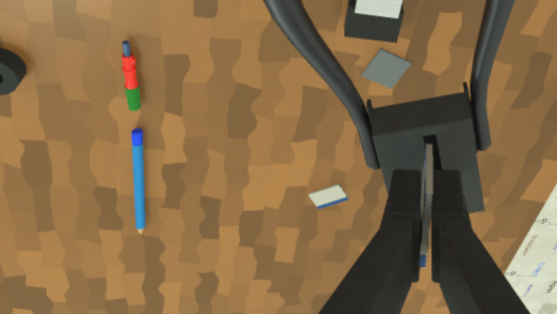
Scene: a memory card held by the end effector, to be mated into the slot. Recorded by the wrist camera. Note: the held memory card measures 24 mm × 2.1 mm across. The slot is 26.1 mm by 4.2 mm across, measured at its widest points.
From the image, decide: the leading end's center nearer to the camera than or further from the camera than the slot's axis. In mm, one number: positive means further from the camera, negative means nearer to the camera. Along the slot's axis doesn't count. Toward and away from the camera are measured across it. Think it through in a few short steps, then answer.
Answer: Leading end at [426, 176], slot at [435, 165]
Gap along the axis ≈ 4.7 mm
Pushed straight in, it lands at [425, 167]
Its miss has a component of 0.6 px further from the camera
Scale that way ≈ 2.25 px/mm
Offset = 0.6 / 2.25 = 0.3 mm
Answer: 0.3
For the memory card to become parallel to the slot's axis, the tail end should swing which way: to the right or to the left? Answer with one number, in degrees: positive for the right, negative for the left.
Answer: 3
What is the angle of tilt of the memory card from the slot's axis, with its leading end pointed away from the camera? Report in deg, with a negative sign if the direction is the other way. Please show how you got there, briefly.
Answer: If it were straight, the memory card would be seen about 42° from end-on
It's seen about 28° from end-on
Its tail end leans 42 - 28 = 14° nearer to the camera, so its leading end points further from the camera
Answer: 14
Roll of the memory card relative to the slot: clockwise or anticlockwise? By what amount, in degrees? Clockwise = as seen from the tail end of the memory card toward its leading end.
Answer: 15° clockwise
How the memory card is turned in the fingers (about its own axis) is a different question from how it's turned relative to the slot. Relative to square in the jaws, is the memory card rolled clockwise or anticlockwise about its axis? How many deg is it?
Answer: 4° clockwise
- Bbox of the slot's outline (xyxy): [423, 134, 446, 194]
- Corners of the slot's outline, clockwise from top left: [423, 136], [435, 134], [446, 192], [434, 194]
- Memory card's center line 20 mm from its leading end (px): [425, 208]
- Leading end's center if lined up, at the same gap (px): [436, 174]
